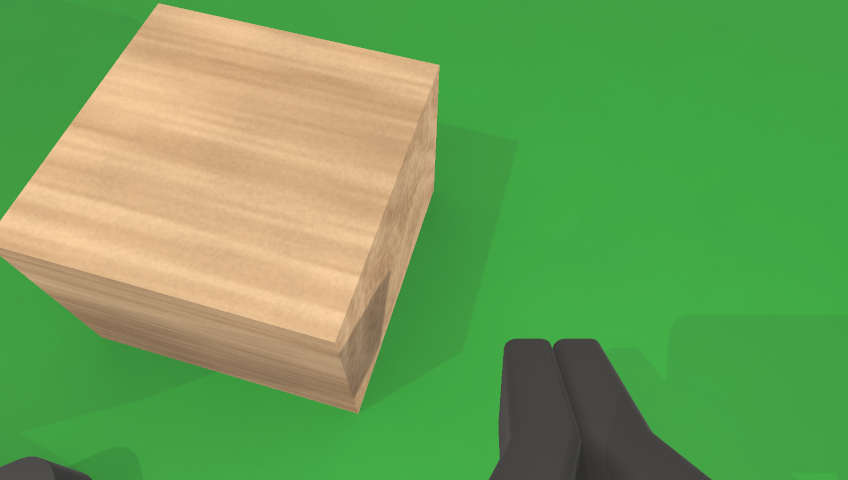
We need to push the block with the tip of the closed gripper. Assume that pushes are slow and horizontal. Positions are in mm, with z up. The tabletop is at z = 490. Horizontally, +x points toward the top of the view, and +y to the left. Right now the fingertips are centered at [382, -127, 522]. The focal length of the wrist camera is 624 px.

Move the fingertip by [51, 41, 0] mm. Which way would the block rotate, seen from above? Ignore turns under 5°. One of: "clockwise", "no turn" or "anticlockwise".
anticlockwise
